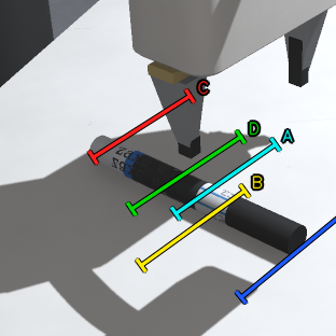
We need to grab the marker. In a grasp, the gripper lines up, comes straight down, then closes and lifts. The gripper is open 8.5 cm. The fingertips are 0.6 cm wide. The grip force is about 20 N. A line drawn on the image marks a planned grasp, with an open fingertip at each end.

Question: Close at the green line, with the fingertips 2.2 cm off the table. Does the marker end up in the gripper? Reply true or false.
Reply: false
